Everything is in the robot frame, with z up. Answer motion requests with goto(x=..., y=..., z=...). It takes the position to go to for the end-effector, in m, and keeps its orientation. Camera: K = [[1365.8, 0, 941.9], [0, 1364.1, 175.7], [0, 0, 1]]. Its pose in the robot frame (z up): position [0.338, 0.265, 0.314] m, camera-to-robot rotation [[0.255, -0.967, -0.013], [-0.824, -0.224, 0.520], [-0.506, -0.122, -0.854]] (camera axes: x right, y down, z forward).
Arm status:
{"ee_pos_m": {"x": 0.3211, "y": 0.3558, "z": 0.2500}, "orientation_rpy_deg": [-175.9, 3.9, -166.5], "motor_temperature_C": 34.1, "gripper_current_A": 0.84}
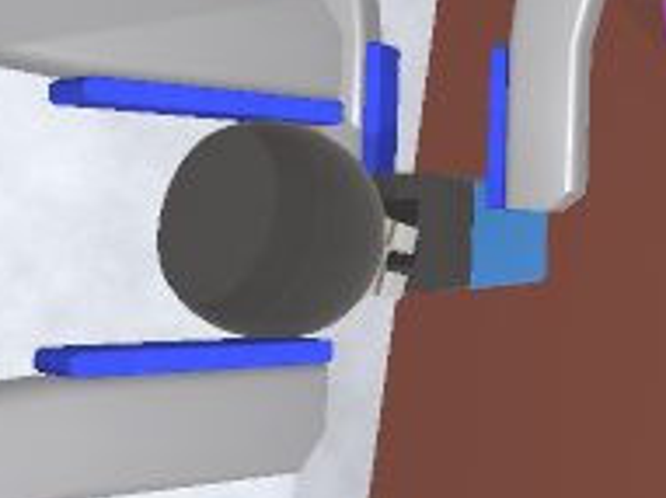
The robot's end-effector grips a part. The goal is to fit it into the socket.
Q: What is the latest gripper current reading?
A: 0.84 A
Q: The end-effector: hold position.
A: goto(x=0.3211, y=0.3558, z=0.2500)
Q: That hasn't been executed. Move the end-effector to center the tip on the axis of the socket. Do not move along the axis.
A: goto(x=0.3224, y=0.3599, z=0.2525)
